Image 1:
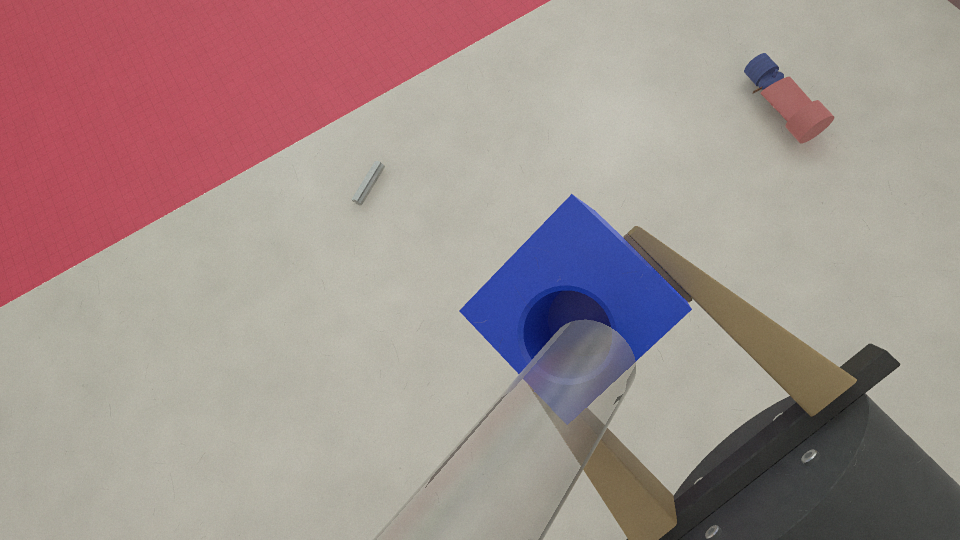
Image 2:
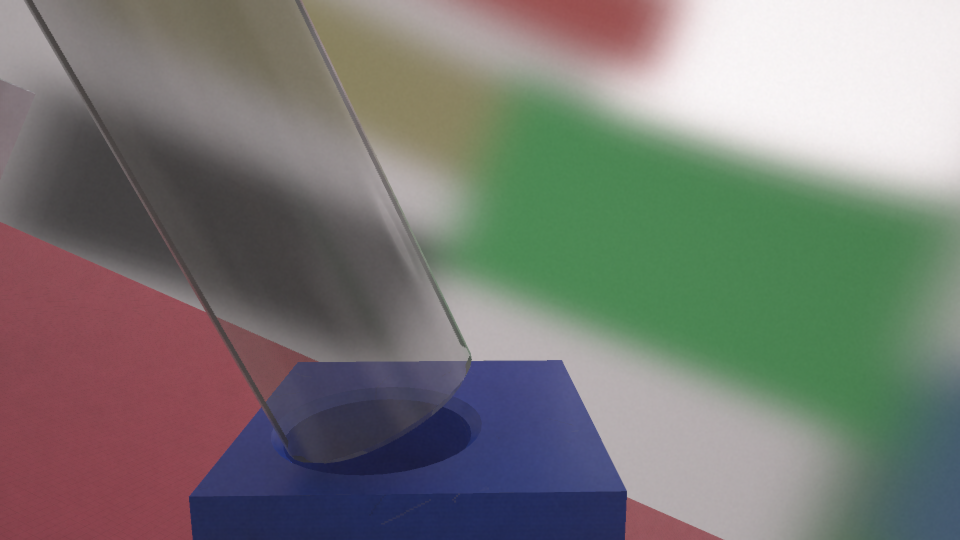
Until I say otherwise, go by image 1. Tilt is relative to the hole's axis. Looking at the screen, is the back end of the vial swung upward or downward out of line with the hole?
downward
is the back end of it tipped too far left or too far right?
left
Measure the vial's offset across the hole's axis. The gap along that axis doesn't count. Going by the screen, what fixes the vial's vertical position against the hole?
Bring it higher
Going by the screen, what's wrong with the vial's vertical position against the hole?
It's low
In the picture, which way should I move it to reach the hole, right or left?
left
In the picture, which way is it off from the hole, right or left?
right
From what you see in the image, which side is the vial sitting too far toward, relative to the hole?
The right
